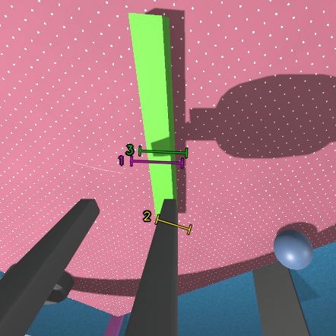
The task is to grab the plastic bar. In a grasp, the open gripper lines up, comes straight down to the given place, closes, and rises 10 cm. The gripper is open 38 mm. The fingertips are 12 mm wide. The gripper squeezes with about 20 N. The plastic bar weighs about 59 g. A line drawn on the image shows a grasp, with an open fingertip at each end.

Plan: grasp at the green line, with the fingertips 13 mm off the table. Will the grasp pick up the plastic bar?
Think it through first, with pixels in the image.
Open fingertips: (139, 150) and (186, 153)
Way in: clear.
The fingers overlap it by 8 mm from their tips.
Width at the pads: 17 mm
Once gripped, the pads press on it head-on.
Weight: about 59 g
Center of mass: (161, 149), 1 mm horizontally from the middle of where it's gripped
The pads can hold that.
Answer: Yes.
